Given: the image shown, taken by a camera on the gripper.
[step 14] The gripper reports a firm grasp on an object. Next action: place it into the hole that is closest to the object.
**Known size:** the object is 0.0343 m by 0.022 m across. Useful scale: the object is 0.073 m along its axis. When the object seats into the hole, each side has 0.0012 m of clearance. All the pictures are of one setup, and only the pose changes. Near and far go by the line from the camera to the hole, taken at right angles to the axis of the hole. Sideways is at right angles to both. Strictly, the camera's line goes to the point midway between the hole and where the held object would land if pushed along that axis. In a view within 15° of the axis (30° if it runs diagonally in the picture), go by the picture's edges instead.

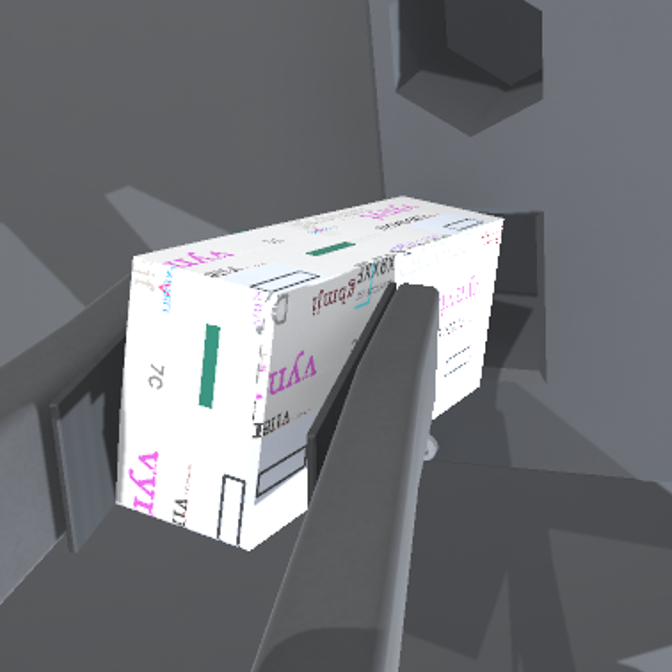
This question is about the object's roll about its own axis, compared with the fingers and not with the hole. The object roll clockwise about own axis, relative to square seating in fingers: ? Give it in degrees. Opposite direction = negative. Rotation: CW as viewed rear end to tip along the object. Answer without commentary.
+2.6
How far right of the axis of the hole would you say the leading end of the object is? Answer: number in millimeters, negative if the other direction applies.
-6.9
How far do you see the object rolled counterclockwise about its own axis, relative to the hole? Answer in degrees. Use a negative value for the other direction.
-5.6
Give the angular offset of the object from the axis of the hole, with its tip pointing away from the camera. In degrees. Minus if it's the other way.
+9.1
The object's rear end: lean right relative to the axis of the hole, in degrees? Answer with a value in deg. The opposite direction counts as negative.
-16.3
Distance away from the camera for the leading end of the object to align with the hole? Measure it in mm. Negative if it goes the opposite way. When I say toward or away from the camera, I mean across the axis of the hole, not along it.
+2.1
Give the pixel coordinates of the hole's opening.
(478, 296)

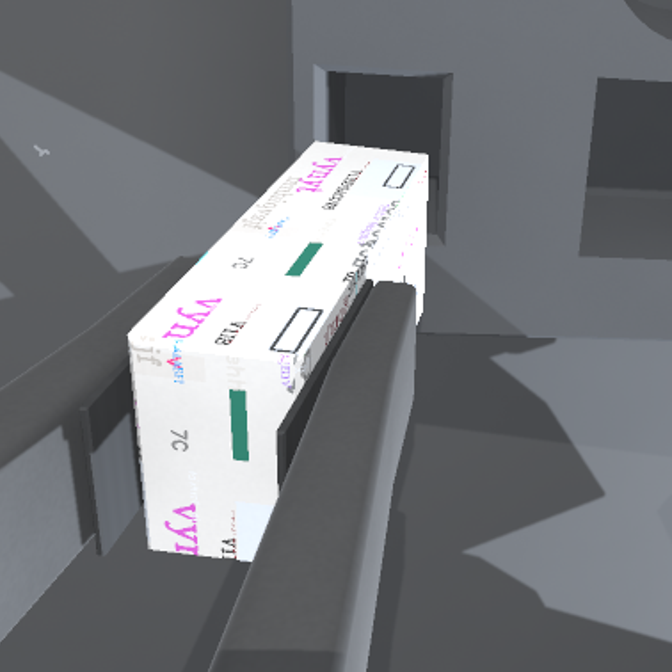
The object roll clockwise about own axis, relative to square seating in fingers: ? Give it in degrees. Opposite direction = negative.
0.0
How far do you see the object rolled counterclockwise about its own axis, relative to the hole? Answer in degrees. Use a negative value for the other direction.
0.0
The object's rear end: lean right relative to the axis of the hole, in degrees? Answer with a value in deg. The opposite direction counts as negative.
-9.6
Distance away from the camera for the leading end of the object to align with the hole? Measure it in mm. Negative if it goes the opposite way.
-6.6
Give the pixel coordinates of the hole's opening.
(382, 159)

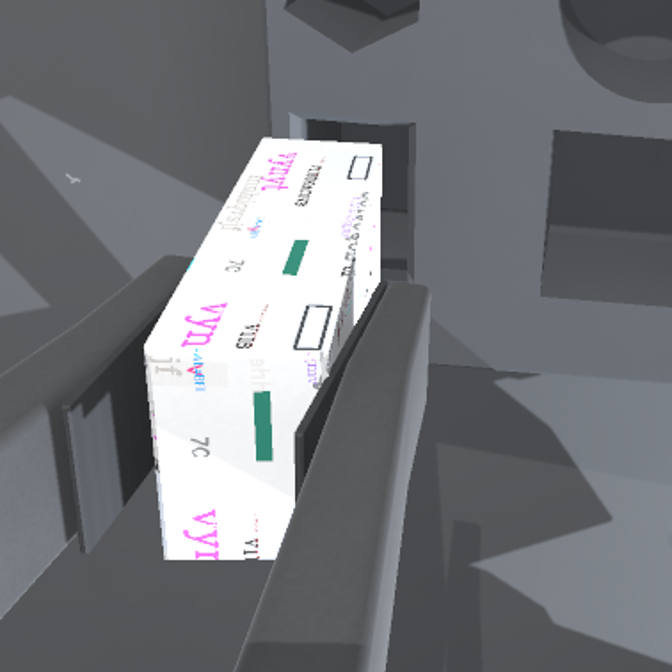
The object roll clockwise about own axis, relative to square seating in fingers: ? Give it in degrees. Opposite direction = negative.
+0.1
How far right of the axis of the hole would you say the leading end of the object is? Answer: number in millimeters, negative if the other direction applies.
+2.7
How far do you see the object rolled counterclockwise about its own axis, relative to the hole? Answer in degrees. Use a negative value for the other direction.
-1.0
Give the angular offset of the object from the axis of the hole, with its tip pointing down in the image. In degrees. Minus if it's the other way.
-1.3
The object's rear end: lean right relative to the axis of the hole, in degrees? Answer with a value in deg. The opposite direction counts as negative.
+7.1
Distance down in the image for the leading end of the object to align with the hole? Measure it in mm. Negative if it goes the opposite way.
+9.3
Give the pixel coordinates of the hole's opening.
(353, 200)

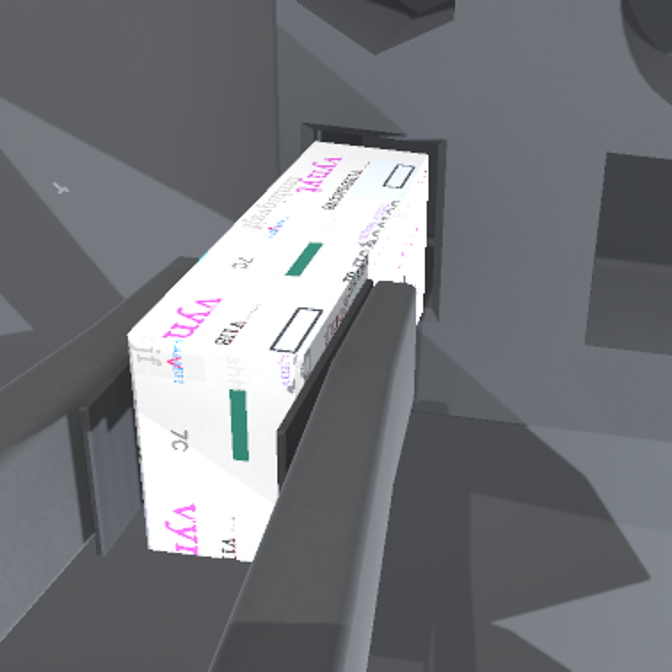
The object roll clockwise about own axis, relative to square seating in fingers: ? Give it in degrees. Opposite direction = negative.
0.0
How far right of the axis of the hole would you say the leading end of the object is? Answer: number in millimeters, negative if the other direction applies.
0.0
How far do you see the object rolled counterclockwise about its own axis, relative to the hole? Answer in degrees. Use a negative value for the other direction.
0.0
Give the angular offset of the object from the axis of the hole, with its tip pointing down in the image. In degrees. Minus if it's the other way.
0.0
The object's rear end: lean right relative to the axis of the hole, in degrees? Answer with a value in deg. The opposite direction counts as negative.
0.0
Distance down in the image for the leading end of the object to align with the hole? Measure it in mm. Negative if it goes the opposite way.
0.0
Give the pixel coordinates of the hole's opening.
(372, 226)

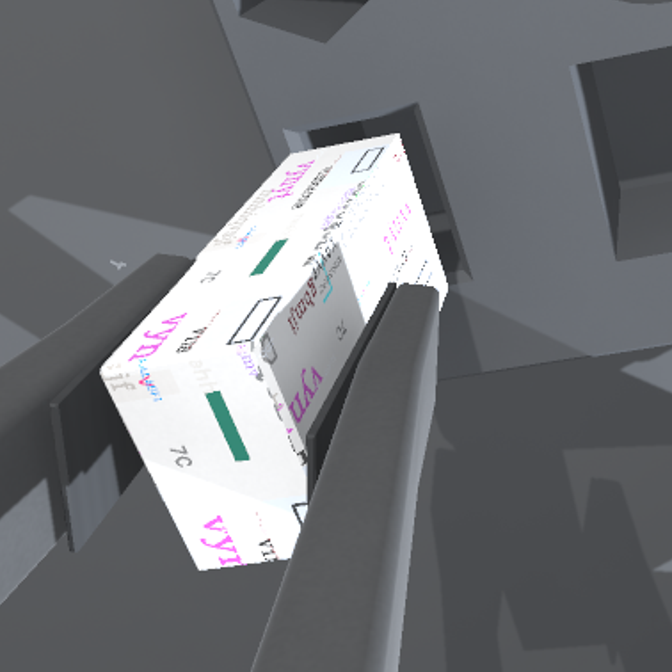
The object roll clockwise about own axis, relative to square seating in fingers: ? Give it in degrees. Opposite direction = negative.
-18.2
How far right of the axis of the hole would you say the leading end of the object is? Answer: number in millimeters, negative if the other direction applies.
0.0
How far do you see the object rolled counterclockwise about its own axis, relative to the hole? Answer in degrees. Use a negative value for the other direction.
0.0
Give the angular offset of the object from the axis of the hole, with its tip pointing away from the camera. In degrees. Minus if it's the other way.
-0.1
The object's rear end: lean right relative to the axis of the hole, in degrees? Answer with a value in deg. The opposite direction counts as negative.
-0.1
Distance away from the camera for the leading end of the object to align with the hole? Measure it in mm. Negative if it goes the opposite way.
0.0
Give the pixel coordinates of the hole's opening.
(380, 207)

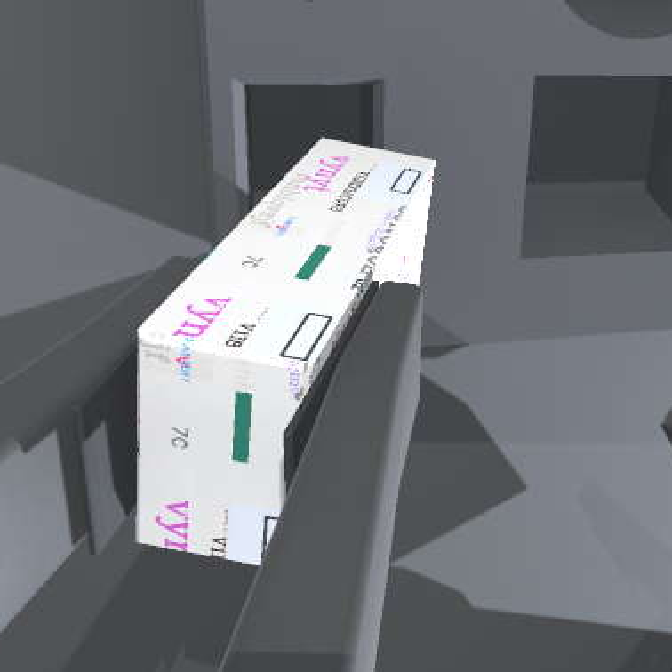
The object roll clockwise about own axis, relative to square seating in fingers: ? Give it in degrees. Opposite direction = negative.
+4.9
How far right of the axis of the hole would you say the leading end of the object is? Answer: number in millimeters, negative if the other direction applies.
+10.0
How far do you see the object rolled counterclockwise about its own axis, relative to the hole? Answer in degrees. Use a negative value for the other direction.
-4.9
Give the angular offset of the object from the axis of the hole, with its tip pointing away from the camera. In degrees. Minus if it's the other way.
+3.1
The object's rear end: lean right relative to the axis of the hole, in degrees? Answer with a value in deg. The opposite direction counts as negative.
-20.1
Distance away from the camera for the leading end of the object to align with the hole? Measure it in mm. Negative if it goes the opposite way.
-8.6
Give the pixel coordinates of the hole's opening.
(311, 174)
